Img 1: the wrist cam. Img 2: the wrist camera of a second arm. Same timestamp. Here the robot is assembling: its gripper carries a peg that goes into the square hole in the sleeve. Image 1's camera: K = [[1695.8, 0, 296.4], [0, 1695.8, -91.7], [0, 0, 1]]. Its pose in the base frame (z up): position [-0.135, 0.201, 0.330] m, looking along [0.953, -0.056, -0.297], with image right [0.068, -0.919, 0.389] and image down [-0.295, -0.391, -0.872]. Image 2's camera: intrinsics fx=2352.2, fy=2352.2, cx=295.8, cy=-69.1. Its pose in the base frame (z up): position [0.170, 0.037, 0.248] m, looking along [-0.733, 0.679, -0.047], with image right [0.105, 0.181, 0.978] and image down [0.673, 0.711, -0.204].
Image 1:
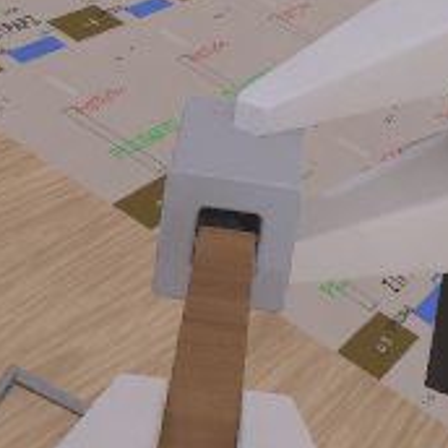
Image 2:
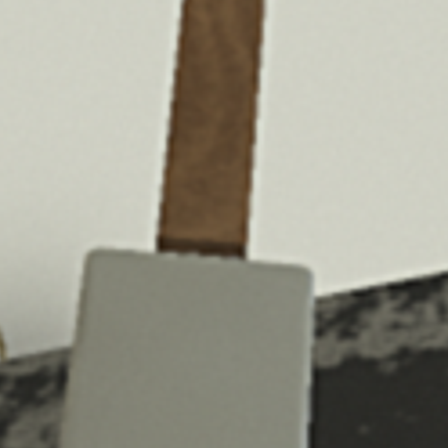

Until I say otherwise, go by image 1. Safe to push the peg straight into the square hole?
Yes. It's lined up and straight, so slide it straight in.
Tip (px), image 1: [224, 256]
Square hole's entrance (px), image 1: [226, 242]
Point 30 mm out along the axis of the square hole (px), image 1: [212, 339]
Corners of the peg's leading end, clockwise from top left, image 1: [199, 225], [256, 233], [249, 288], [191, 280]
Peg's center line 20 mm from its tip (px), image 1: [215, 321]
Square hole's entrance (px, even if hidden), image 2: [194, 321]
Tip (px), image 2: [199, 268]
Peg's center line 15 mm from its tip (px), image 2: [212, 124]
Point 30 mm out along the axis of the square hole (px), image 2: [220, 37]
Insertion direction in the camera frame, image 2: [-0.04, 0.70, -0.72]
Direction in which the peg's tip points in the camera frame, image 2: [-0.04, 0.70, -0.72]
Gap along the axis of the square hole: 5.1 mm
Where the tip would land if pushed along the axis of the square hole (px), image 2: [194, 321]
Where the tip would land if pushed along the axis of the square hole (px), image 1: [226, 242]
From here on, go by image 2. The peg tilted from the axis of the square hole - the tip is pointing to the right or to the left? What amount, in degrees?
0 deg
